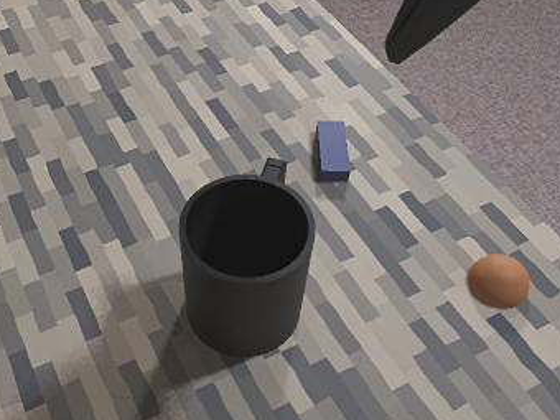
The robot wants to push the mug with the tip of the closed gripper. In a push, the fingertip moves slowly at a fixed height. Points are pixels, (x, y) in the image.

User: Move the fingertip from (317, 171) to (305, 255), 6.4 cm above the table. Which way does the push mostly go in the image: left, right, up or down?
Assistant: down

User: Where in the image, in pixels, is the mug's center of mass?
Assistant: (247, 265)

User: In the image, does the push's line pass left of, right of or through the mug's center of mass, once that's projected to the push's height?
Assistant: Right of it

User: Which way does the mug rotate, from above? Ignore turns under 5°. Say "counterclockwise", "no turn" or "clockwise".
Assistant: clockwise
